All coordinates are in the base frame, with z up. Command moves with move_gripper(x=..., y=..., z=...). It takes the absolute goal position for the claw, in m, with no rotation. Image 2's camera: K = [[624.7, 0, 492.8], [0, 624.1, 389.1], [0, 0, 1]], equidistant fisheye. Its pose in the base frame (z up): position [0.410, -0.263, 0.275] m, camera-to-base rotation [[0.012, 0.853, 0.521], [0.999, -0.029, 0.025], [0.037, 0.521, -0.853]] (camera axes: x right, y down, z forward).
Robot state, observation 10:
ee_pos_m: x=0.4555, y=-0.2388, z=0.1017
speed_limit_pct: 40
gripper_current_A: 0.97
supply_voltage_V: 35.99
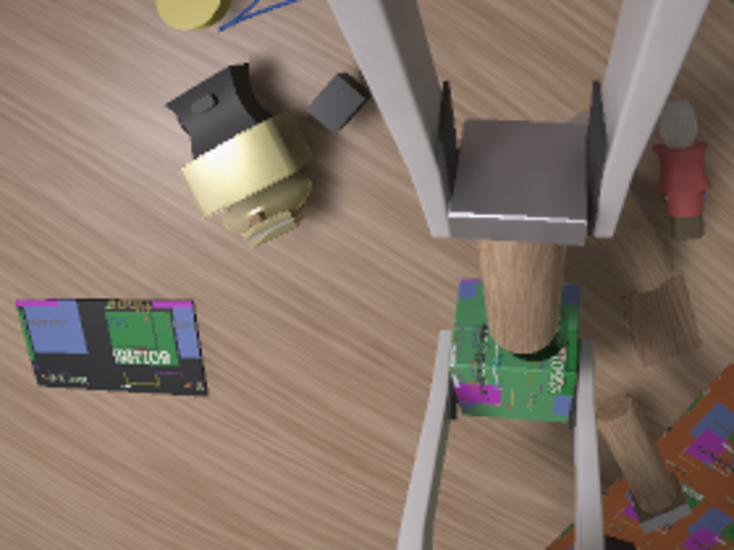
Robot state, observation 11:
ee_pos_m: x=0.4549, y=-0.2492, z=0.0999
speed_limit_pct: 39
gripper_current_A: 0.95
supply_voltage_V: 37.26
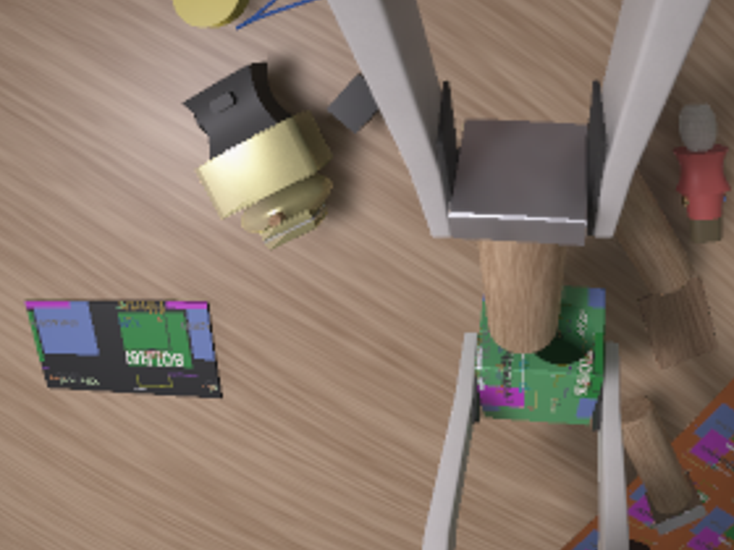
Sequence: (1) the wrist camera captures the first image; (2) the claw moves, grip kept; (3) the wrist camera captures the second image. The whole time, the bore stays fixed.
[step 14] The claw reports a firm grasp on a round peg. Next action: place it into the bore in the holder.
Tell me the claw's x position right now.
0.4549 m
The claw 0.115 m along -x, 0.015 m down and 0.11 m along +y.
move_gripper(x=0.3399, y=-0.1392, z=0.0849)
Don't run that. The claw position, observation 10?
x=0.4555, y=-0.2388, z=0.1017
